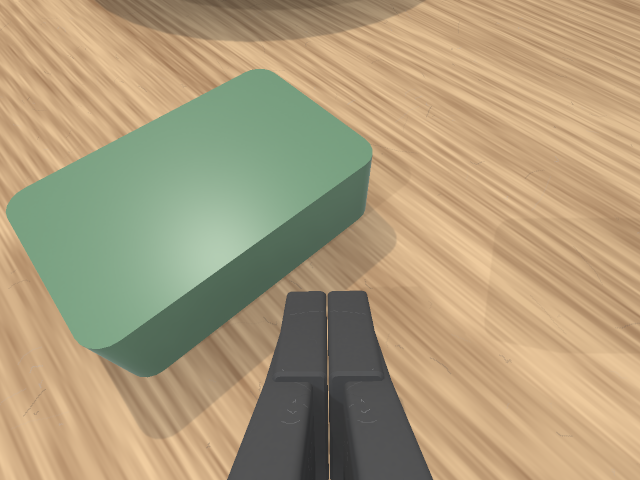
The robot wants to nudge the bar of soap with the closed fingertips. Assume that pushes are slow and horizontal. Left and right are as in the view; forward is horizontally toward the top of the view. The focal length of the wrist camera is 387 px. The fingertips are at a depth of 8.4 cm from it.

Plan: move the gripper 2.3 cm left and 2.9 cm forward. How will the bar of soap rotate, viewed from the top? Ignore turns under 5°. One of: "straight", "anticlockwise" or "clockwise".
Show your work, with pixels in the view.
The push goes from [327, 338] to [236, 226].
In the view, it goes mostly up.
The center of mass is at [209, 204]. Projected to the push's height, it's at [203, 191].
The push's line passes through the center of mass.
Pushing up, through the center of mass, slides it with almost no turn.
Answer: straight

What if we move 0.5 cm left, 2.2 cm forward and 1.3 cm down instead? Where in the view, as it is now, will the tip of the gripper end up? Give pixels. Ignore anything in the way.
[309, 273]

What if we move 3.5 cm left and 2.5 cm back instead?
[140, 471]

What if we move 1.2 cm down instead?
[327, 353]
